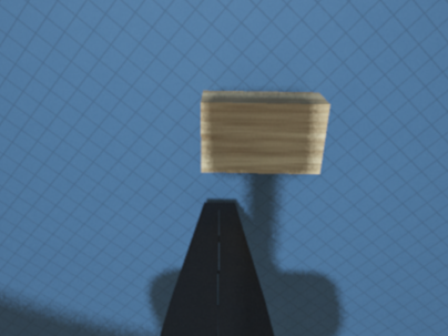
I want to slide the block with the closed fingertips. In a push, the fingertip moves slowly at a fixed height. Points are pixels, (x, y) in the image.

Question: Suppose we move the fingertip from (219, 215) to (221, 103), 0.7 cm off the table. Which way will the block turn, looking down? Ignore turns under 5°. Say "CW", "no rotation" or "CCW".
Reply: CW

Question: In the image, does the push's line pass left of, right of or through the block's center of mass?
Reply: Left of it

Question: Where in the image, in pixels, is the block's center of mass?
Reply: (260, 131)

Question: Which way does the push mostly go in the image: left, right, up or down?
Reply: up
